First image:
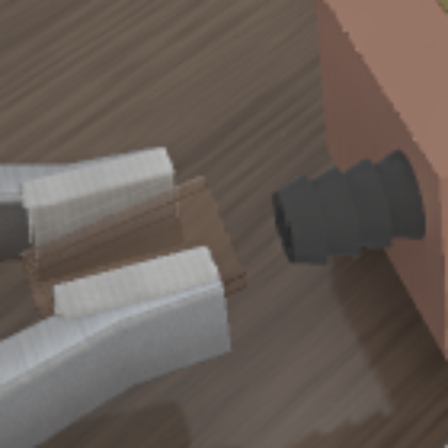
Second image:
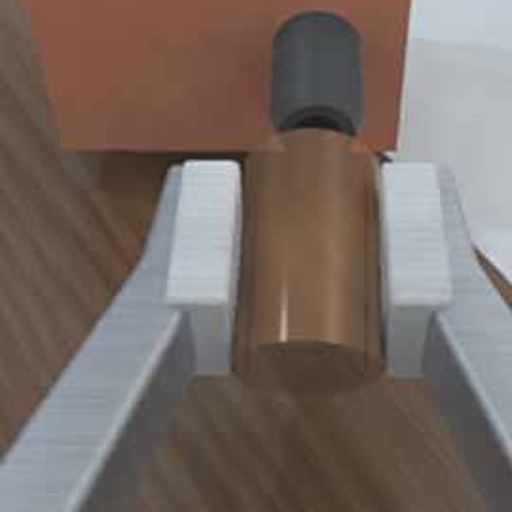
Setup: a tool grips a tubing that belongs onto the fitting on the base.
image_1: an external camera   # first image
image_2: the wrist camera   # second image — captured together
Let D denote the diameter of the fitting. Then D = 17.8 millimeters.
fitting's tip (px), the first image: (283, 227)
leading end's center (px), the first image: (226, 230)
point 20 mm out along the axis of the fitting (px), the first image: (181, 255)
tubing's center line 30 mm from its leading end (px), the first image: (77, 295)
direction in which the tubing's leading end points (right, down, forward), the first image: [0.92, -0.38, 0.13]
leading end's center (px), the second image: (312, 167)
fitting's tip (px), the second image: (317, 134)
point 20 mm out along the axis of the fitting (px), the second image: (317, 216)
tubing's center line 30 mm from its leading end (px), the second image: (307, 330)
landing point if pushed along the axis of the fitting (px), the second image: (312, 125)
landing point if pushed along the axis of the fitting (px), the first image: (281, 215)
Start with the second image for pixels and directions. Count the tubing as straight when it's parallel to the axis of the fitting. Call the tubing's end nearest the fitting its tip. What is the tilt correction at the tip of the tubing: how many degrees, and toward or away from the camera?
12° away from the camera
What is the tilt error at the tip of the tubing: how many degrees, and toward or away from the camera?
12° toward the camera
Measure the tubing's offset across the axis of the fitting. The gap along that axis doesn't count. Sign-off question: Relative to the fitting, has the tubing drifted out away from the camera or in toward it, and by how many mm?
In toward the camera, 2.3 mm
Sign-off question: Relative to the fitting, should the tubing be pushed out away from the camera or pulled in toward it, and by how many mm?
Out away from the camera, 2.3 mm
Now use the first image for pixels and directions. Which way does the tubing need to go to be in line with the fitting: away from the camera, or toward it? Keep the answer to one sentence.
It needs to go away from the camera.
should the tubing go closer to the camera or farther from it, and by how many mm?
farther from the camera, 0.8 mm
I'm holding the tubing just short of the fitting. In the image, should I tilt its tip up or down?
Down
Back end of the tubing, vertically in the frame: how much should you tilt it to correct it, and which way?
9°, up
